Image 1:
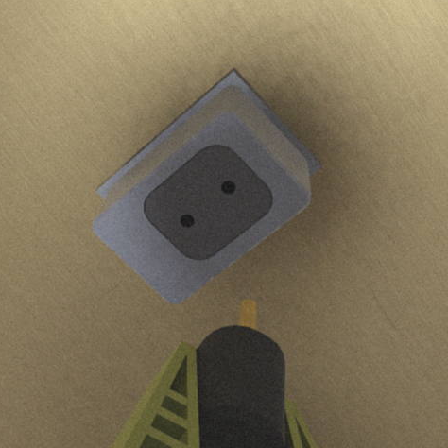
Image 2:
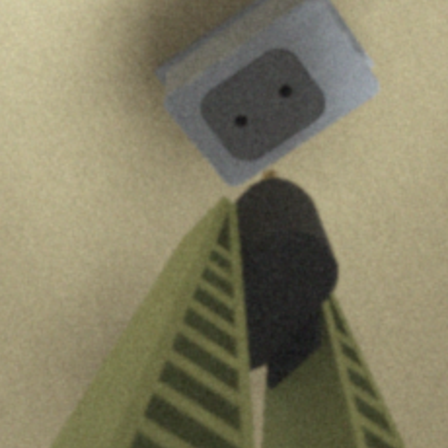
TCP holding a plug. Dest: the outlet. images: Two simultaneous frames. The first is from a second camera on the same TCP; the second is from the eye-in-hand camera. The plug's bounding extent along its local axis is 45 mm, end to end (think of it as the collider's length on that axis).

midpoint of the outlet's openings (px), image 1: (207, 204)
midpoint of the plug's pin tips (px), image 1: (227, 330)
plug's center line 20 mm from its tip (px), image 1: (221, 385)
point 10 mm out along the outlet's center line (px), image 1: (204, 217)
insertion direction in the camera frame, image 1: [0.07, -0.40, 0.92]
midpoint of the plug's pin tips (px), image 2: (245, 203)
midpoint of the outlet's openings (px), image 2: (263, 106)
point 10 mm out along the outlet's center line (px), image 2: (266, 117)
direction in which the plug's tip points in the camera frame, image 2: [-0.10, -0.24, 0.97]
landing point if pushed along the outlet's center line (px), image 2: (232, 101)
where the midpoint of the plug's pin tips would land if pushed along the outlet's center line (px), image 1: (240, 207)

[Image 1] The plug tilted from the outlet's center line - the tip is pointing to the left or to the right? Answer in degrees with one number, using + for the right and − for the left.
0

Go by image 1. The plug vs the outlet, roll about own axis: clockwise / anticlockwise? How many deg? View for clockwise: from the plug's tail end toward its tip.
anticlockwise, 15°

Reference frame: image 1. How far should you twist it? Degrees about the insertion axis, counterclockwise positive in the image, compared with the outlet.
-15

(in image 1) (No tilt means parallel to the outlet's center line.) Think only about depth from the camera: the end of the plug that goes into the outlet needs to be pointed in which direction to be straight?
Away from the camera

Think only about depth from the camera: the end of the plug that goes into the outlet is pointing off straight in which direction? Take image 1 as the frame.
Toward the camera
